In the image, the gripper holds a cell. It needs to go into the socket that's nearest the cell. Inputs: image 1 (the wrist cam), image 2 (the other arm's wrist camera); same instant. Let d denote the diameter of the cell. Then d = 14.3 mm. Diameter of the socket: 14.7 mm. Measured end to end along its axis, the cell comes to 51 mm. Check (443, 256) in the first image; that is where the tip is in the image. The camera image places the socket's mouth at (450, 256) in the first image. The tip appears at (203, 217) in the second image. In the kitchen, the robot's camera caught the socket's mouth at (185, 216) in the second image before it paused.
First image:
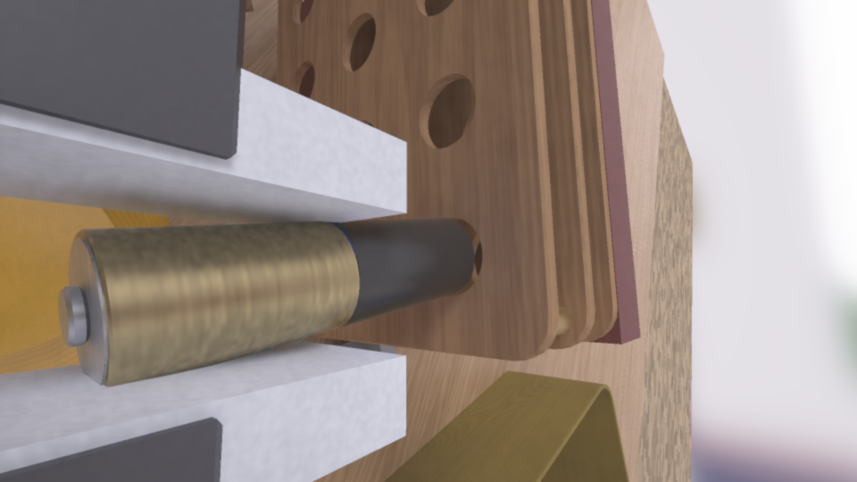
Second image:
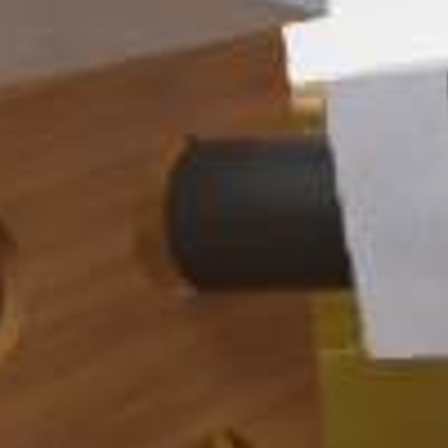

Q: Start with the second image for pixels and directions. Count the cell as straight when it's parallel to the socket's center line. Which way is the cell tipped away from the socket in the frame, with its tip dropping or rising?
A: dropping
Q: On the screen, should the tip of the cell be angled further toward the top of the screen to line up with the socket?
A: Yes
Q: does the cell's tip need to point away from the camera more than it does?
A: yes
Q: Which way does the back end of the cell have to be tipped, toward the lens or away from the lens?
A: Toward the lens
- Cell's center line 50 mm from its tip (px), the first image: (84, 314)
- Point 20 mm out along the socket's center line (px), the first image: (364, 251)
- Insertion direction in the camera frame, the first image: [0.69, 0.07, 0.72]
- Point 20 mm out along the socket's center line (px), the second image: (361, 231)
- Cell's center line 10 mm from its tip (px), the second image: (298, 213)
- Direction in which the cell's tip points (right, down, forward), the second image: [-0.90, 0.00, 0.44]
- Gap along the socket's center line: 2 mm
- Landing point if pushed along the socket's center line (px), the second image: (185, 215)
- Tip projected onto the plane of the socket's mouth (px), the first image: (450, 256)
